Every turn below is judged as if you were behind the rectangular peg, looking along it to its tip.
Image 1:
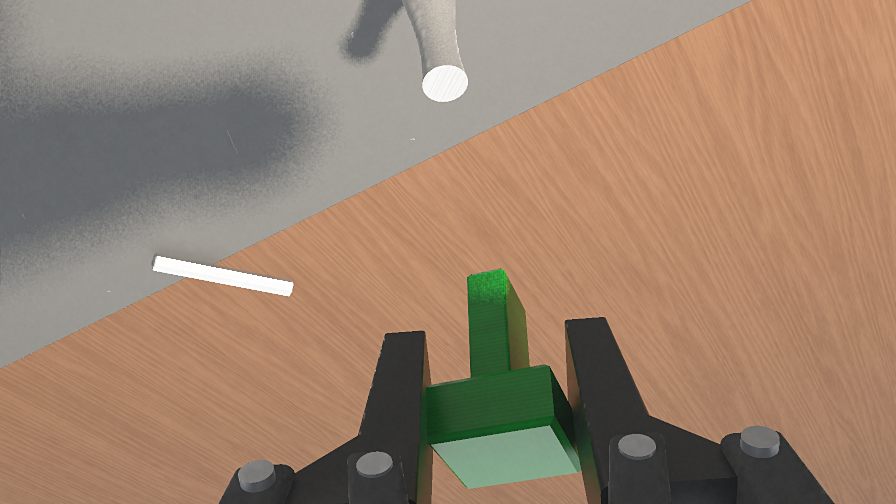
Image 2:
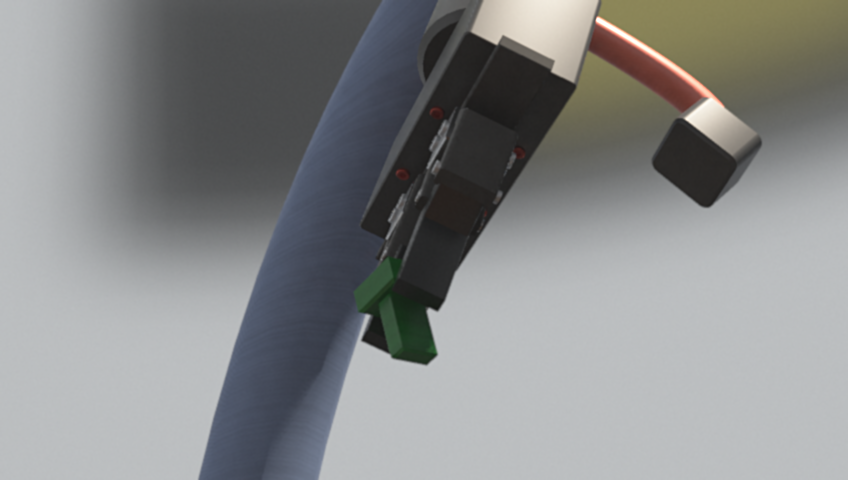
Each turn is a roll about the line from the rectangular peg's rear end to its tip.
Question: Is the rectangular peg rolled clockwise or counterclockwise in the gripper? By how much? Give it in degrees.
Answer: 14° counterclockwise
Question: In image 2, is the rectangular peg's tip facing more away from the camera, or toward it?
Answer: Toward
